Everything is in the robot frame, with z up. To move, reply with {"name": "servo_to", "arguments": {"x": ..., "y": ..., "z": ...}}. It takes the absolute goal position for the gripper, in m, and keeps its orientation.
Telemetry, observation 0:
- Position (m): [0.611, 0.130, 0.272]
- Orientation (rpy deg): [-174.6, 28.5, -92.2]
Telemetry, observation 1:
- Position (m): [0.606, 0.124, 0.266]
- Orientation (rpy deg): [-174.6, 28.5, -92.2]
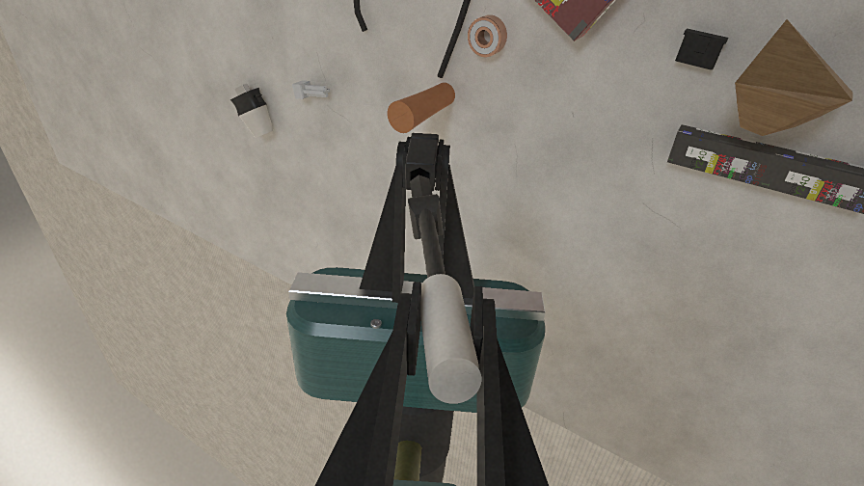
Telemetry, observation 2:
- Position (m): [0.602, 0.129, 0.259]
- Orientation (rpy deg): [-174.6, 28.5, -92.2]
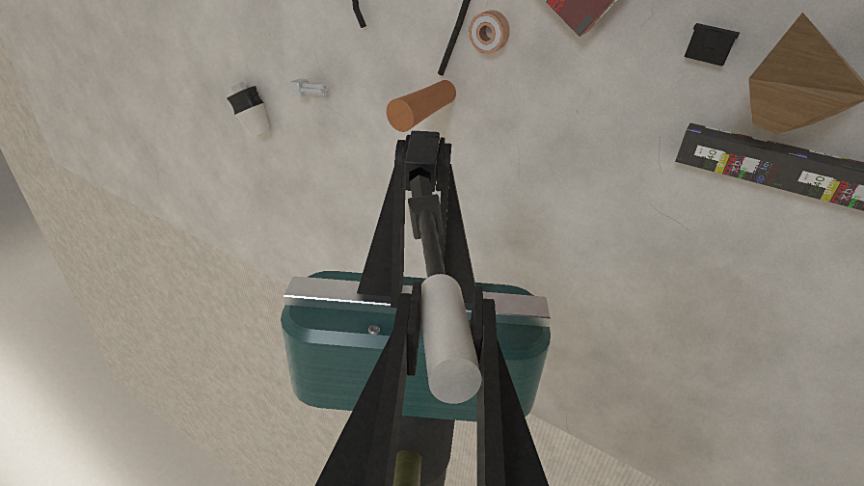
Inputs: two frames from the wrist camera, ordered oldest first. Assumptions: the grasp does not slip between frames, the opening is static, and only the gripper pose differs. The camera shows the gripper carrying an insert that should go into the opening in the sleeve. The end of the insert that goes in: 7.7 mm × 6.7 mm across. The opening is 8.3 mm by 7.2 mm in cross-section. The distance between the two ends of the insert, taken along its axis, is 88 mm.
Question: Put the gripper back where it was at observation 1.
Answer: {"name": "servo_to", "arguments": {"x": 0.606, "y": 0.124, "z": 0.266}}
